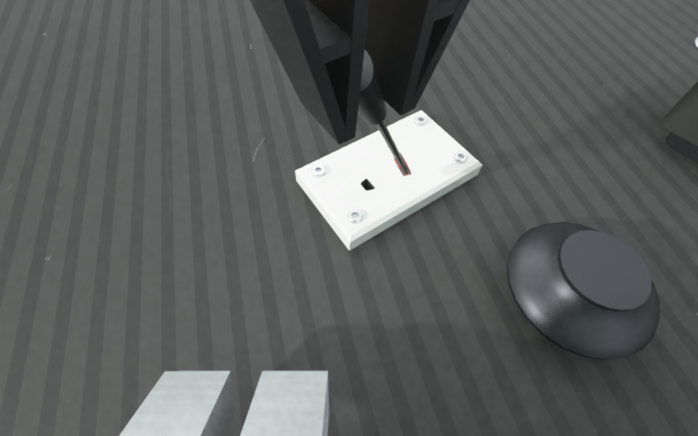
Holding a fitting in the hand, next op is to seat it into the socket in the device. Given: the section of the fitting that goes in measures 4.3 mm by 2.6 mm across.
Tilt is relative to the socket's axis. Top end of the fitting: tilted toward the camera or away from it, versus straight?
Toward
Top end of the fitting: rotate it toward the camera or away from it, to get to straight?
Away
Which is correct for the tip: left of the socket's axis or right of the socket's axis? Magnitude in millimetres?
right, 10.3 mm
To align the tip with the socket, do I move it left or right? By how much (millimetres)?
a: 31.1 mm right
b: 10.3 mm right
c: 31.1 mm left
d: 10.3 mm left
d
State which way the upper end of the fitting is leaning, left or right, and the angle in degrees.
Left, 16 degrees
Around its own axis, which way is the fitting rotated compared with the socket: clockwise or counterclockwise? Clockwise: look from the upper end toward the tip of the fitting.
clockwise
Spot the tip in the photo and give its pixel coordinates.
[404, 170]
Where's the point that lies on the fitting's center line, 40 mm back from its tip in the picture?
[367, 99]
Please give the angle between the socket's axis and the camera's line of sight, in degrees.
38 degrees
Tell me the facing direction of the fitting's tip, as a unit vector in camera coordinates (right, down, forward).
[0.32, 0.21, 0.93]
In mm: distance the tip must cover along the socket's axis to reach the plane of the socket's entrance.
9.3 mm
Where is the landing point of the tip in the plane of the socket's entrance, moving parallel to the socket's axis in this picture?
[400, 189]
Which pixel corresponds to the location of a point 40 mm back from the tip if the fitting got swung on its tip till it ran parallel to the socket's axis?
[437, 38]
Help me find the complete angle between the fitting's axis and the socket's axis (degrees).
28 degrees
